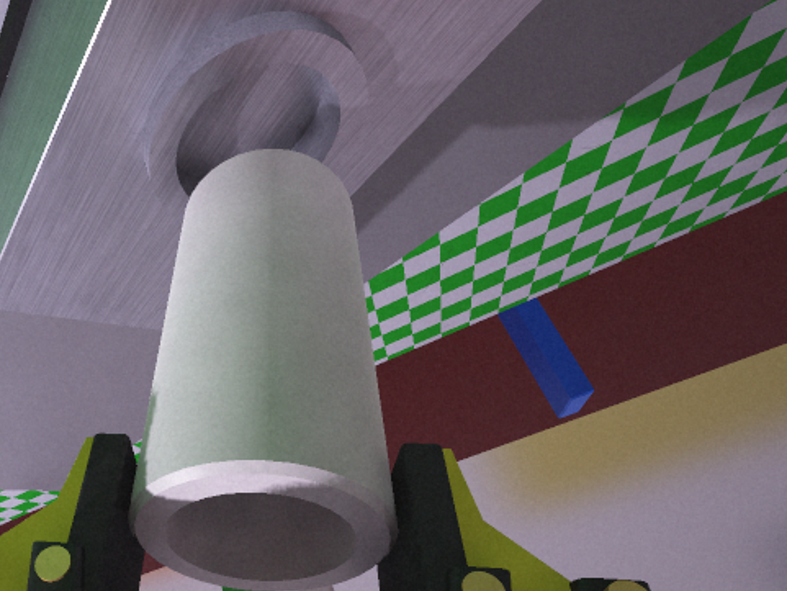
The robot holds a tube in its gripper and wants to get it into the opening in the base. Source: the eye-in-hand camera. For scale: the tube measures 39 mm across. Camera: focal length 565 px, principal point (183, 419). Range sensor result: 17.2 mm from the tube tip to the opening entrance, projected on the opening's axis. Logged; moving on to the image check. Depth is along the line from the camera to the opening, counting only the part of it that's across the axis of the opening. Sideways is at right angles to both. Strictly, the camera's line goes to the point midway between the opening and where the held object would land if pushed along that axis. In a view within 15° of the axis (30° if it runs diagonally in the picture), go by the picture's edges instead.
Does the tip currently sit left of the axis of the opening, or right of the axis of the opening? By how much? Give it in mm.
5.8 mm left
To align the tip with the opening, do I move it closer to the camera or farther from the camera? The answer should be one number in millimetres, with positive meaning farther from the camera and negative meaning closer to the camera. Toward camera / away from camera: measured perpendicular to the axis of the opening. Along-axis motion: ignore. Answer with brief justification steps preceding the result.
Tip at (266, 232), opening at (258, 147)
Gap along the axis ≈ 17.2 mm
Pushed straight in, it lands at (244, 179)
Its miss has a component of 20.9 px farther from the camera
Scale that way ≈ 3.06 px/mm
Offset = 20.9 / 3.06 = 6.8 mm
Final answer: -6.8
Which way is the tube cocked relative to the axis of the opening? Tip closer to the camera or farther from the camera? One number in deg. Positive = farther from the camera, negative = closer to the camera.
23
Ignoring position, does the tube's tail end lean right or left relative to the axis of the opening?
left
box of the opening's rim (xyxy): [176, 62, 340, 212]
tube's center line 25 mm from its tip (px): (264, 302)
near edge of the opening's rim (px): (230, 79)
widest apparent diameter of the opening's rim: 182 px
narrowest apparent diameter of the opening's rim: 126 px
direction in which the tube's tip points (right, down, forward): [0.11, -0.78, 0.62]
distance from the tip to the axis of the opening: 9.0 mm
